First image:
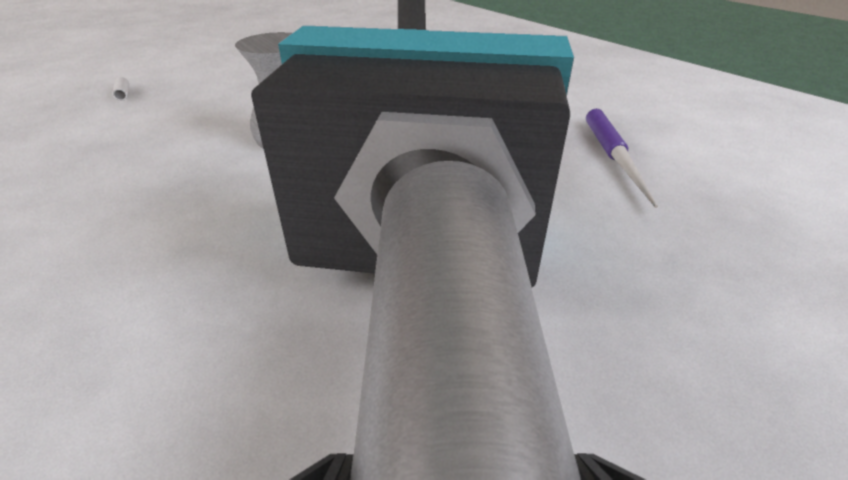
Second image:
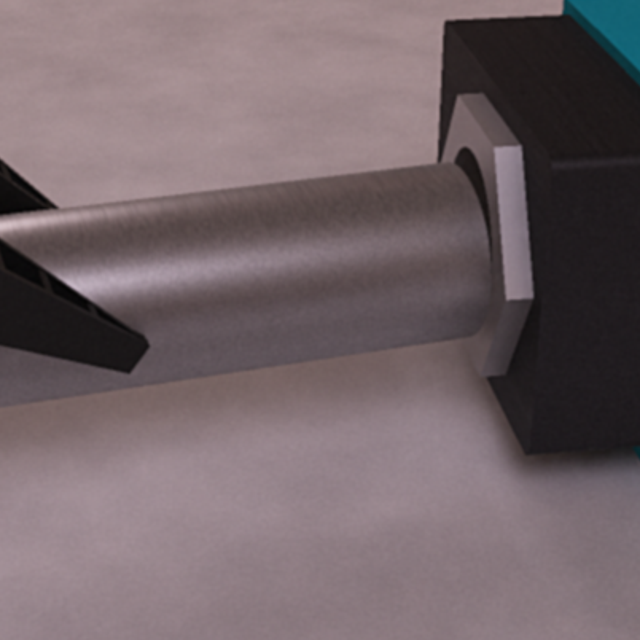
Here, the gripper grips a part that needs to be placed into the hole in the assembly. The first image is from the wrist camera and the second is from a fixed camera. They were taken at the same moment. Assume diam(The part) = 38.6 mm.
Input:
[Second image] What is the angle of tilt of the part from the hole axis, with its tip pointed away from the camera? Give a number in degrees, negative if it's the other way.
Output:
7.4
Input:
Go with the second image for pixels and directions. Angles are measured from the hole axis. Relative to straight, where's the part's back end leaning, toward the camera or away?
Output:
It's leaning toward the camera.
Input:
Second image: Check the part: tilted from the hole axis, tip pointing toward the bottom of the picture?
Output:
no
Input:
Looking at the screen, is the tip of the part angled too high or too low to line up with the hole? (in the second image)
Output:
Too high
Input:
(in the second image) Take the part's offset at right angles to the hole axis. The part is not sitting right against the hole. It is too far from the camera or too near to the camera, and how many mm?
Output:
Too near to the camera, by 3.9 mm.
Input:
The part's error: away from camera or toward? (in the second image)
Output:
Toward the camera.
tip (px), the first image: [446, 217]
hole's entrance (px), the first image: [432, 206]
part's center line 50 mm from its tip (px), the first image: [455, 350]
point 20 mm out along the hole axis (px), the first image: [422, 246]
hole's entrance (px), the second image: [468, 235]
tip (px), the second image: [456, 249]
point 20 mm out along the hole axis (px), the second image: [379, 240]
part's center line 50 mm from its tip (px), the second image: [234, 279]
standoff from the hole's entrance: 4.0 mm
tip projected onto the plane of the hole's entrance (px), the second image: [474, 248]
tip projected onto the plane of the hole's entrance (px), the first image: [447, 210]
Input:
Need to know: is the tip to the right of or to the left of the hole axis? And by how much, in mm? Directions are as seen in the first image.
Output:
right, 4.9 mm
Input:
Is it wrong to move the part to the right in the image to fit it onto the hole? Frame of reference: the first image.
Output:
Yes
